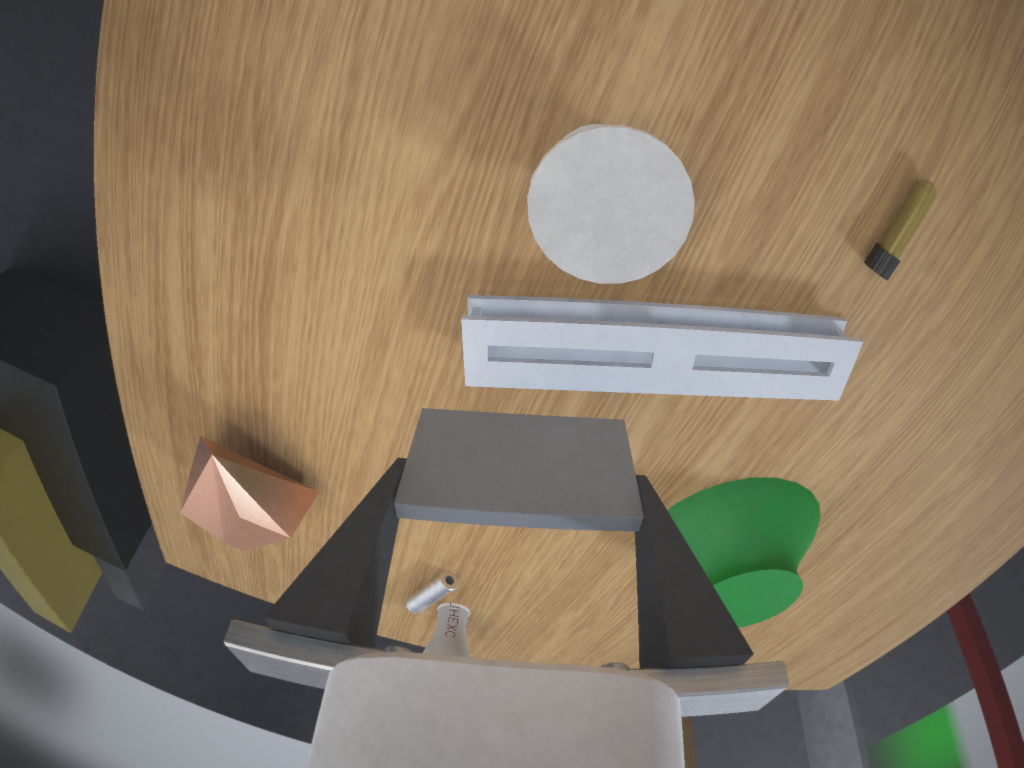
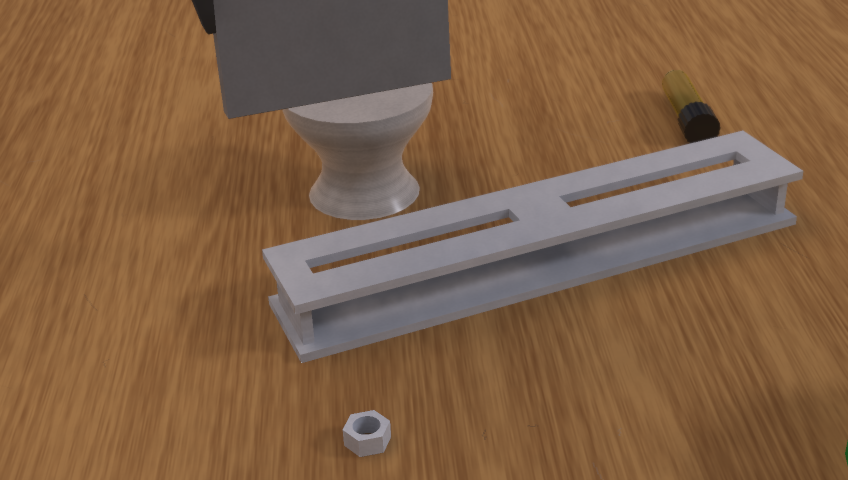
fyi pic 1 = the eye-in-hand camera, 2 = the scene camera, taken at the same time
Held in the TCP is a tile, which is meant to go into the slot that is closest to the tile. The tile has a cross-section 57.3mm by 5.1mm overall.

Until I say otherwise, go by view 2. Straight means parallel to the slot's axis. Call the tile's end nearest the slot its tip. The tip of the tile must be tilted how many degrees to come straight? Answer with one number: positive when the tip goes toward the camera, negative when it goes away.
-4.6°

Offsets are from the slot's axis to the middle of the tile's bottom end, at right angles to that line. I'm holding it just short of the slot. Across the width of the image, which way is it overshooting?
To the left.

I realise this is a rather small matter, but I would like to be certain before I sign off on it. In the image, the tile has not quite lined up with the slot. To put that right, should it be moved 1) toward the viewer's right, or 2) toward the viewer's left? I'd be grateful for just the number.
1

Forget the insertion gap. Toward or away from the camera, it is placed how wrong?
Too far away from the camera

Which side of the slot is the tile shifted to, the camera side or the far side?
The far side, 1.4 mm.

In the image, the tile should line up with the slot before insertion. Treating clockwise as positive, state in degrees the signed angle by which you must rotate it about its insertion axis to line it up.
-1.9°
